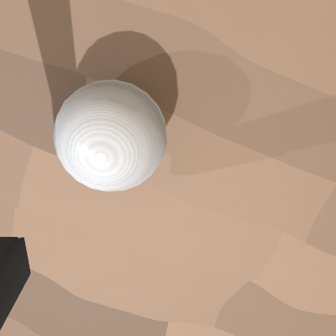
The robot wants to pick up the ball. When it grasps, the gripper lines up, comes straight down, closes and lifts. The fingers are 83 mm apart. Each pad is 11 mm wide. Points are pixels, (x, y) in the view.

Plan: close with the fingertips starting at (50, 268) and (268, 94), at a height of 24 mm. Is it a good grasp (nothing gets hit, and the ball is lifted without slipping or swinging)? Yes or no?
No
